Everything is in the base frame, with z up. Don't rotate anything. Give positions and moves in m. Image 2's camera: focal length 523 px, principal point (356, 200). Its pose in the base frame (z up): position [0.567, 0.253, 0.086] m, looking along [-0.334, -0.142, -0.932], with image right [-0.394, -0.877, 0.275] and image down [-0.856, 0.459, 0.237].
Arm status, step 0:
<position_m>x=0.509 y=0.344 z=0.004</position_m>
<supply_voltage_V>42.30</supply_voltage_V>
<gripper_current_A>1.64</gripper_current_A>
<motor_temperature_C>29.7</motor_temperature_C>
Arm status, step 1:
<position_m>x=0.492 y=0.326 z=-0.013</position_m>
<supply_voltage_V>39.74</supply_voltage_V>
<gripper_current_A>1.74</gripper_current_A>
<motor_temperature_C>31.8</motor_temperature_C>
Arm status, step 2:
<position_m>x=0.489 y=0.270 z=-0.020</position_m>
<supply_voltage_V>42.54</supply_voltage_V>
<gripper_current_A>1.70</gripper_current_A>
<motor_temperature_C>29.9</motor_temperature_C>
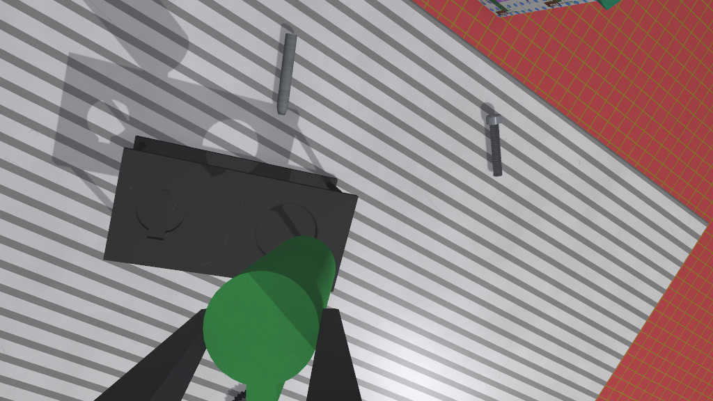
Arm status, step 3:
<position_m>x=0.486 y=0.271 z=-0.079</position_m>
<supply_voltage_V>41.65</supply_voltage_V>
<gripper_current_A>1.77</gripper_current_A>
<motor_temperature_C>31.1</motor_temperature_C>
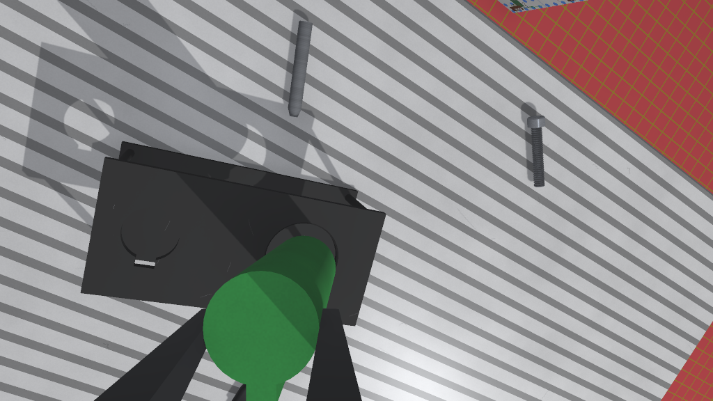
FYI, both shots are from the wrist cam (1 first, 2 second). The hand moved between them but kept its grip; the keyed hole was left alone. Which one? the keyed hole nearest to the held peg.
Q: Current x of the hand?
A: 0.486
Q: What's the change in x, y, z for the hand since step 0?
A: x=-0.023 y=-0.073 z=-0.083
